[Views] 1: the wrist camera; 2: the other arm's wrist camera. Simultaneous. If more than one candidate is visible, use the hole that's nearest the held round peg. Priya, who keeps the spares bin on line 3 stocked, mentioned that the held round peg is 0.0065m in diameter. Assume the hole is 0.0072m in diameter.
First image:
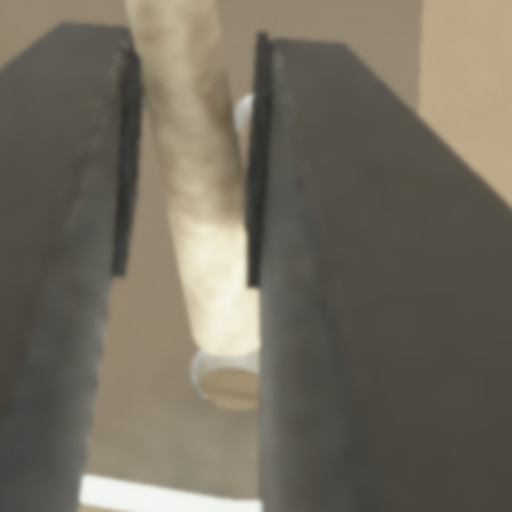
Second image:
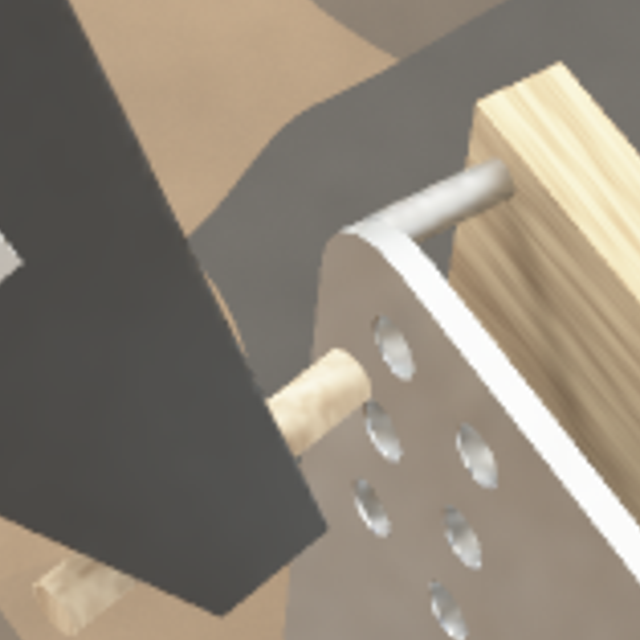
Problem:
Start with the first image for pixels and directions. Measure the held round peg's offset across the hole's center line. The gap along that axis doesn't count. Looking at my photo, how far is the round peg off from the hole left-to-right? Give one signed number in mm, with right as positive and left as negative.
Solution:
-0.9 mm
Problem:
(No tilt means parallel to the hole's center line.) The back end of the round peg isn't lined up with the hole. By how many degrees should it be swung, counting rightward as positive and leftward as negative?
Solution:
+11°
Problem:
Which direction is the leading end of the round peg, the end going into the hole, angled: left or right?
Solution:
right
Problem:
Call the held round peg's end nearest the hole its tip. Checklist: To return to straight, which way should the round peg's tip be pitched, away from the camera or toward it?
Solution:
The tip should be pitched 2° away from the camera.
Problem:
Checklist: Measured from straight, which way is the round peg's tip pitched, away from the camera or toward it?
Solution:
The tip is pitched 2° toward the camera.
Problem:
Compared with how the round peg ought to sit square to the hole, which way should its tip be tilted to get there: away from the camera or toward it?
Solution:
Away from the camera
